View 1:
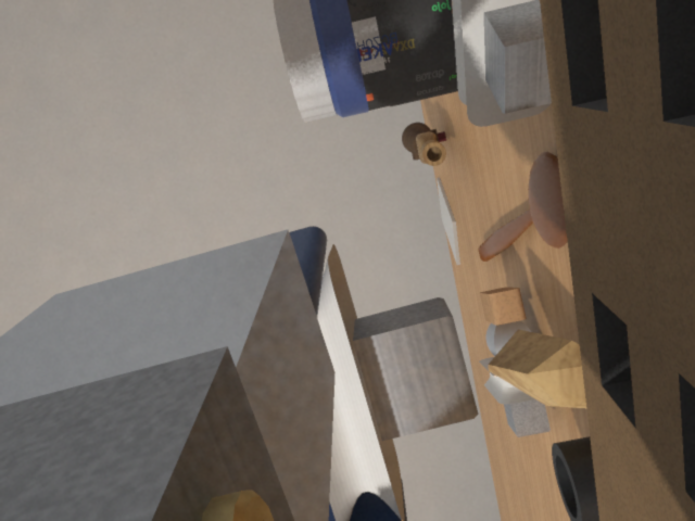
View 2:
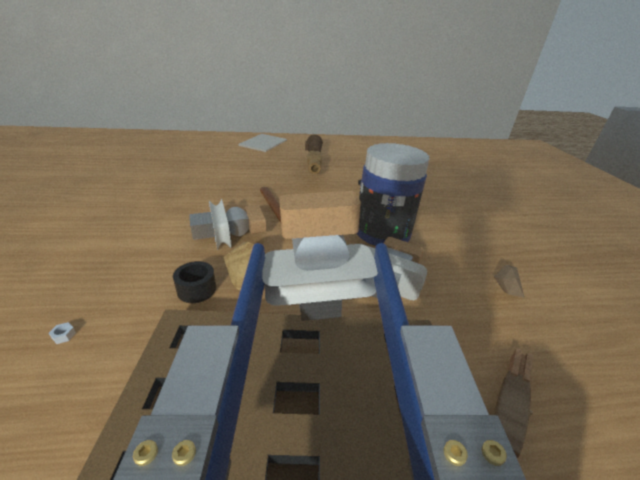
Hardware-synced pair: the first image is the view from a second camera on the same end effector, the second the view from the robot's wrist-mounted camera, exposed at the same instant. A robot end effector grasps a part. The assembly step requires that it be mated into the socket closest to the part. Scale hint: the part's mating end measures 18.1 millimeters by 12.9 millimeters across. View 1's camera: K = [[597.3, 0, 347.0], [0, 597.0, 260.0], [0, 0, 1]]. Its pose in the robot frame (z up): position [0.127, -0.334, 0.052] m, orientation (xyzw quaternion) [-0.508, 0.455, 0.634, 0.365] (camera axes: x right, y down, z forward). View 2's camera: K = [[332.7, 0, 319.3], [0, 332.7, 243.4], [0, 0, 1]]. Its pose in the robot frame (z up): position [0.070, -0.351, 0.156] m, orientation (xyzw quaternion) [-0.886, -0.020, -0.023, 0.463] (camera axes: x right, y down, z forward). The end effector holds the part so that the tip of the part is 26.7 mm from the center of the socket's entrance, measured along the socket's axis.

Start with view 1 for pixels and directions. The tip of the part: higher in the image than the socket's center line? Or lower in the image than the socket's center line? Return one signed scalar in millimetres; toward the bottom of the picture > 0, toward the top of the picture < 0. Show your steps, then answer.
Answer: Tip at (460, 353), socket at (613, 358)
Gap along the axis ≈ 26.7 mm
Pushed straight in, it lands at (615, 323)
Its miss has a component of 34.0 px toward the top of the picture
Scale that way ≈ 5.89 px/mm
Offset = 34.0 / 5.89 = 5.8 mm
Answer: -5.8

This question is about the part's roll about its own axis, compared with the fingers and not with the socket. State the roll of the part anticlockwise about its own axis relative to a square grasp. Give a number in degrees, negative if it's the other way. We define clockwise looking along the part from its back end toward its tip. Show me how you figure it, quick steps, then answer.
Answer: Across its tip, its midline runs from (448, 307) to (472, 399)
Square in the fingers, that would run from (449, 309) to (471, 395)
So it's rolled about 8° anticlockwise
Answer: +8

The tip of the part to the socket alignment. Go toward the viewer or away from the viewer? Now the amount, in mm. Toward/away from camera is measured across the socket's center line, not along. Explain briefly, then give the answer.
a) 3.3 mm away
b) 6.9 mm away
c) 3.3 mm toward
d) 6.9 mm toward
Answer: View 1: tip at (460, 353), socket at (613, 358)
View 2: tip at (319, 309), socket at (300, 341)
Let g be the gap along the axis, d the offset away from view 1's camera, and s the offset downward in view 1
s ≈ -5.8 mm
In view 1 it looks 23.5 mm out along the axis: 0.95 g + 0.3 d + 0.01 s = 23.5
In view 2 it looks 14.5 mm out along the axis: 0.63 g + 0.68 d - 0.38 s = 14.5
Solving: g = 27.0 mm, d = -6.9 mm
Answer: b

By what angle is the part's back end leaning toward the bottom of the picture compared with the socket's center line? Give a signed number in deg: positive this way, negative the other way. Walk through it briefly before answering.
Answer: Tip at (460, 353)
20 mm back along its center line: (349, 382)
If it were straight, that would be at (347, 376)
The difference has a component of 6.0 px toward the bottom of the picture
At about 5.79 px/mm, that's 6.0 / 5.79 = 1.0 mm
Its back end leans asin(1.0 / 20) = 3° that way, so its tip points toward the top of the picture
Answer: +3

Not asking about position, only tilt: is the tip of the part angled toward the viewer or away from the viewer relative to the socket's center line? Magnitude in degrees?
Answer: Toward, 2°

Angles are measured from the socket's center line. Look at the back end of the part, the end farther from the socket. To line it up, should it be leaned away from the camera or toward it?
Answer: Toward it

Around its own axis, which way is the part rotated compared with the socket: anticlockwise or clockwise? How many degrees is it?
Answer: Anticlockwise, 8°
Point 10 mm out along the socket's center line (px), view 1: (557, 369)
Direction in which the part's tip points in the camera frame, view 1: [0.96, -0.26, -0.09]
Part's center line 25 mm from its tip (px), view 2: (319, 267)
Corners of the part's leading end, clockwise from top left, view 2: (299, 301), (335, 298), (340, 317), (302, 321)
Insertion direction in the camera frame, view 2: [-0.06, 0.82, 0.57]
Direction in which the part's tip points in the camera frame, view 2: [0.00, 0.82, 0.57]
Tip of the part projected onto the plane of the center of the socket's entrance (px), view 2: (316, 346)

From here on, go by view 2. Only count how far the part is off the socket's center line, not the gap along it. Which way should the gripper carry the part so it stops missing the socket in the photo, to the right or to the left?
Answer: It should carry it to the left.

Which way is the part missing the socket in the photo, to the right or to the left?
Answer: It's missing it to the right.
